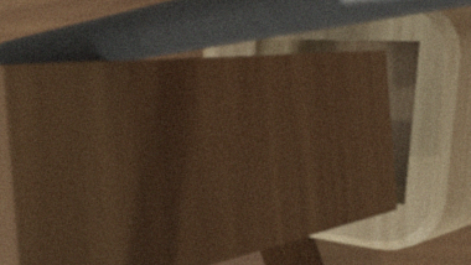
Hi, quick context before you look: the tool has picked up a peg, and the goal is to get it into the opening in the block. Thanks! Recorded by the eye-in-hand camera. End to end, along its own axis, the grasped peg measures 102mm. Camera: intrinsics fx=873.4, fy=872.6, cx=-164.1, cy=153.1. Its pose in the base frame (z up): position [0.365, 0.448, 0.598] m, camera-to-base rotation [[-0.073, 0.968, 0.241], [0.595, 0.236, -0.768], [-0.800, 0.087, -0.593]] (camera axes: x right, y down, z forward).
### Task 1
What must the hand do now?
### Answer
Roll the peg 8° clockwise, as seen from its rear end. Move the peg 3 mm toward the top of the picture and 3 mm away from the viewer. Then guide it straight in.

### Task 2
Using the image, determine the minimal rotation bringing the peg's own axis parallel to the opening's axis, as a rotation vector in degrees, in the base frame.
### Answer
[0, 0, 0]

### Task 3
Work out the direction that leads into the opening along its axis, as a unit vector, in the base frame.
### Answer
[0.00, 0.00, -1.00]

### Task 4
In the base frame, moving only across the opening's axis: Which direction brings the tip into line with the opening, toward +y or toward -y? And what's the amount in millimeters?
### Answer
-y, 4 mm

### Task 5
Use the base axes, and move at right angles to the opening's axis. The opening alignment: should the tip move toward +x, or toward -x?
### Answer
-x
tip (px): [309, 134]
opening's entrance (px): [326, 117]
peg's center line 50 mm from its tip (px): [162, 156]
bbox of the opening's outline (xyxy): [246, 39, 420, 205]
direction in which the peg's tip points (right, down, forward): [0.80, -0.09, 0.59]
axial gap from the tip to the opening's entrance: 15 mm
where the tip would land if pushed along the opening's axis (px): [343, 128]
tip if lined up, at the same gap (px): [290, 122]
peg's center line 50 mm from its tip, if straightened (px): [162, 156]
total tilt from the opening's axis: 0°
